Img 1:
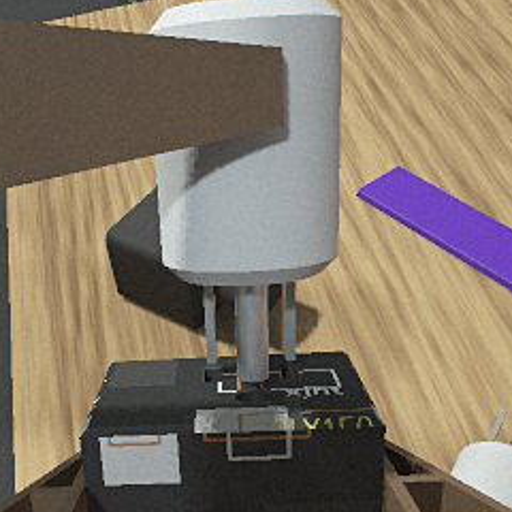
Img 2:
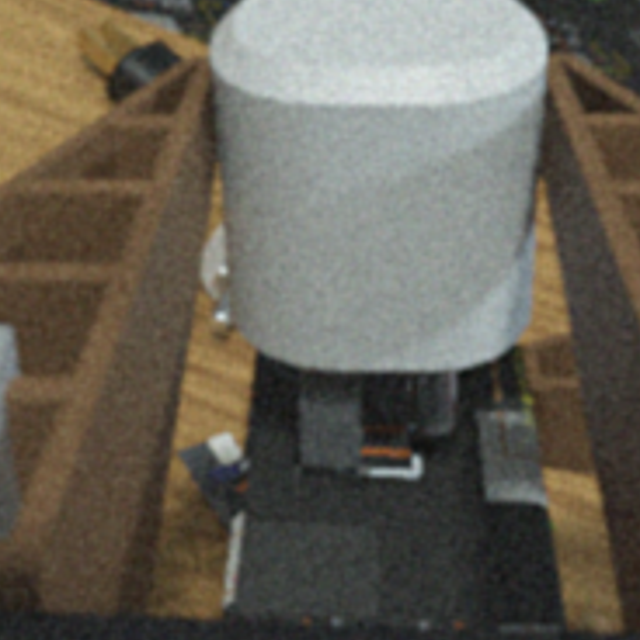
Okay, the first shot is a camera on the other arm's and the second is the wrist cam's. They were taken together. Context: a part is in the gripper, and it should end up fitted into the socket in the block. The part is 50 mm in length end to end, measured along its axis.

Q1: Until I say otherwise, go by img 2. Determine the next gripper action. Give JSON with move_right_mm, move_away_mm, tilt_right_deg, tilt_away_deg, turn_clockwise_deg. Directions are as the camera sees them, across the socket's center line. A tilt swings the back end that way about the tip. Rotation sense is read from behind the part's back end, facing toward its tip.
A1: {"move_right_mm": 0.0, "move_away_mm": 0.0, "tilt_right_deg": 0, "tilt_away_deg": 0, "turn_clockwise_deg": 0}
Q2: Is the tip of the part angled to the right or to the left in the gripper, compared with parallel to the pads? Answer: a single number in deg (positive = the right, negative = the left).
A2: 0
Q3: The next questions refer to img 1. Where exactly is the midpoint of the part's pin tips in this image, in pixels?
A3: [251, 368]
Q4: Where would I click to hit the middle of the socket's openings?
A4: [252, 382]
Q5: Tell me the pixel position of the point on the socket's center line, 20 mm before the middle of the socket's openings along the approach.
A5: [248, 256]
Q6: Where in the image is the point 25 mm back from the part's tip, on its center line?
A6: [247, 205]
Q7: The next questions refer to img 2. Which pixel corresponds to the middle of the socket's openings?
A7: [379, 438]
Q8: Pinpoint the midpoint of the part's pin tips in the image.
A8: [379, 422]
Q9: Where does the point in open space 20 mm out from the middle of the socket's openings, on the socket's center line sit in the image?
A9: [378, 295]
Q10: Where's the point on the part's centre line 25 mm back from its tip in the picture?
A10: [377, 238]
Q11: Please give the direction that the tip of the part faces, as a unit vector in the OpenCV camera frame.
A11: [0.05, 0.90, 0.43]
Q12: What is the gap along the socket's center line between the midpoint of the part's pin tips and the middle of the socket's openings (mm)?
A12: 2.4
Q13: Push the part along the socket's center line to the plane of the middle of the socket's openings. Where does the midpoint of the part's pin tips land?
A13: [379, 438]
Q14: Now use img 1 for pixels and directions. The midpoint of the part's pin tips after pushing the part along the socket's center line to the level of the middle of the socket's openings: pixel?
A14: [252, 382]
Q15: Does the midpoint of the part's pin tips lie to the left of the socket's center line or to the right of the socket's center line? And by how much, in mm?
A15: 0.0 mm
